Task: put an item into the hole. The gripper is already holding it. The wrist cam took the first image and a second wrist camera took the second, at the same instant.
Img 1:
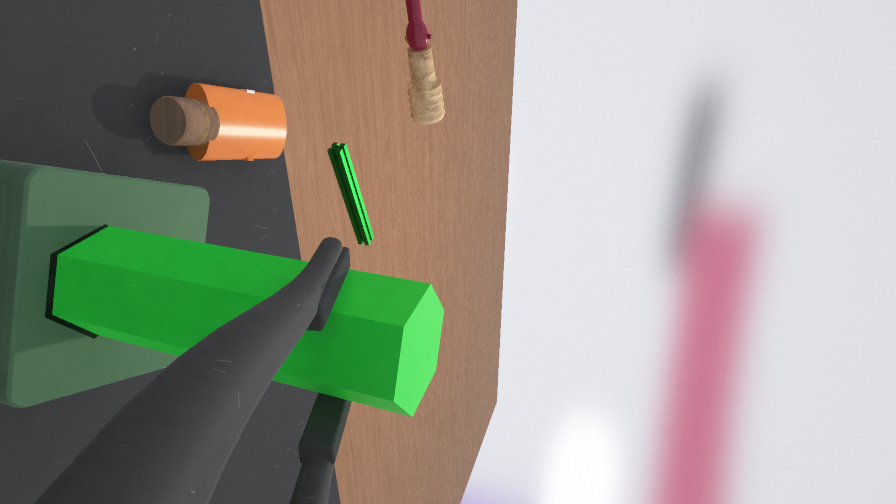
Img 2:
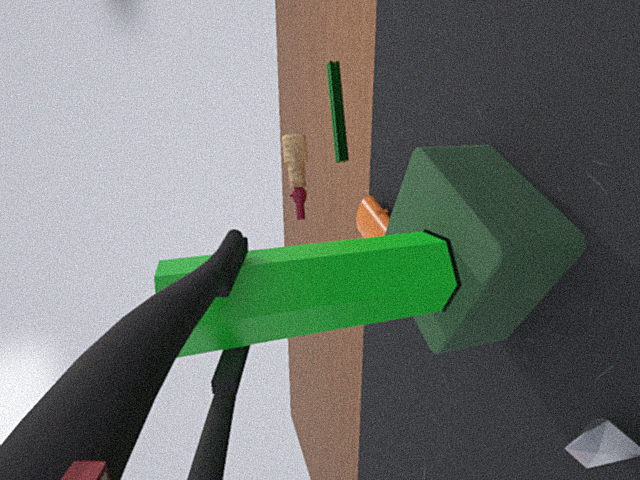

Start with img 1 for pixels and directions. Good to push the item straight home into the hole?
Yes. It's lined up and straight, so guide it straight in.
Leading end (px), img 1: (103, 280)
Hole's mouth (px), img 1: (99, 281)
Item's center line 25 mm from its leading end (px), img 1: (163, 294)
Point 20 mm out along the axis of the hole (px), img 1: (147, 292)
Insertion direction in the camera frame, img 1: [-0.95, -0.15, 0.29]
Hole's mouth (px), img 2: (434, 269)
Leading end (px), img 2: (431, 270)
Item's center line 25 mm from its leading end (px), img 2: (380, 277)
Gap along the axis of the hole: 1 mm
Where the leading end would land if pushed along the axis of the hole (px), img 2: (433, 269)
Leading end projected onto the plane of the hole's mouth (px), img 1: (100, 280)
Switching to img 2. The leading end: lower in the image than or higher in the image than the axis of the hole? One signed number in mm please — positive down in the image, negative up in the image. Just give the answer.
0
